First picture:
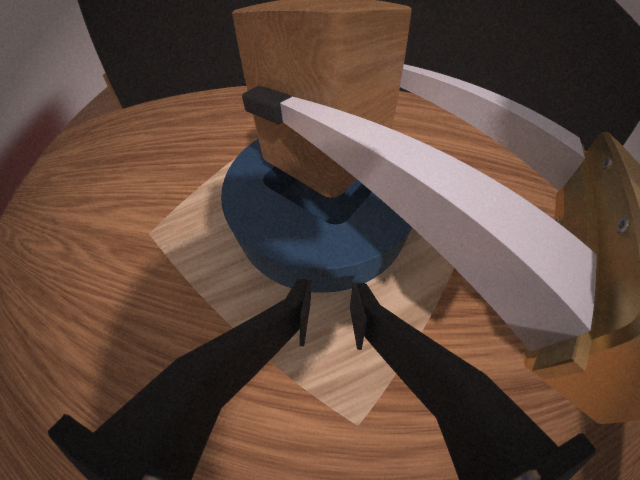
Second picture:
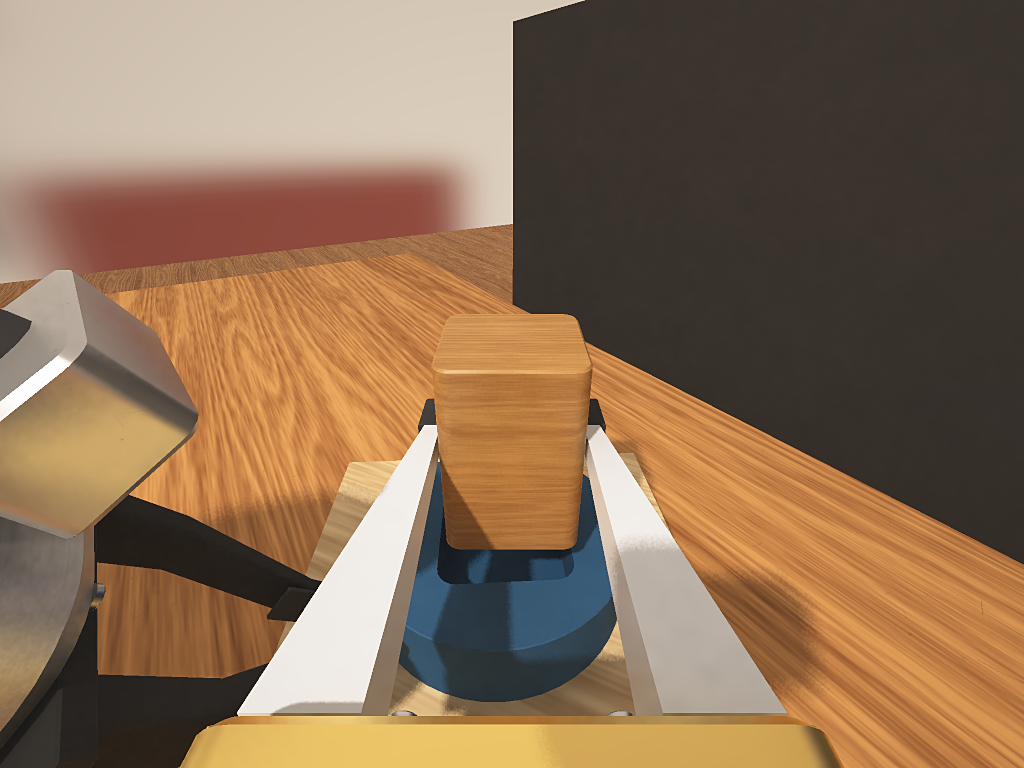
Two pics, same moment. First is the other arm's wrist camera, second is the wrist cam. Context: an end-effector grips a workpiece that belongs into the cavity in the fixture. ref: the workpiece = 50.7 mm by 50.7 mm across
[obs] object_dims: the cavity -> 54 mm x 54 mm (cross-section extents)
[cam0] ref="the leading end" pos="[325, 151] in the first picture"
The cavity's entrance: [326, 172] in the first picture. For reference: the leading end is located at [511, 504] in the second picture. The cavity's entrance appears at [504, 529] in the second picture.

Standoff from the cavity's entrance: 11 mm
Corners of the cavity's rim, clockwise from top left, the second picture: [445, 489], [557, 485], [577, 578], [435, 585]
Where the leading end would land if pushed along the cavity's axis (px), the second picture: [511, 523]
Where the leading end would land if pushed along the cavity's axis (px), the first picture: [326, 166]
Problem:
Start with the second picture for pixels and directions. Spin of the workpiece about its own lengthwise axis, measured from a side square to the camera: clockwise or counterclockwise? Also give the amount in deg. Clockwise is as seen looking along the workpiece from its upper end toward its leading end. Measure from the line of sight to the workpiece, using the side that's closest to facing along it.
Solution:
0°
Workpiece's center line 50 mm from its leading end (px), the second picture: [512, 403]
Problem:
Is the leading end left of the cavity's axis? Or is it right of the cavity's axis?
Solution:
Right
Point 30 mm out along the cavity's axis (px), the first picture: [326, 126]
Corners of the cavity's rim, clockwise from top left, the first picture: [257, 181], [318, 133], [393, 166], [339, 230]
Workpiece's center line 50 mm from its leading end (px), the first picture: [324, 60]
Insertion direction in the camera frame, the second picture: [0.00, 0.88, 0.48]
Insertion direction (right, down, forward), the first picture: [0.03, 0.52, 0.86]
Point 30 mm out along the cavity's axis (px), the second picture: [503, 474]
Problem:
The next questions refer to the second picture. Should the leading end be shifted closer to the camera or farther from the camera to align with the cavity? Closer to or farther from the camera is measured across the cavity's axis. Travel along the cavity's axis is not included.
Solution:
Closer
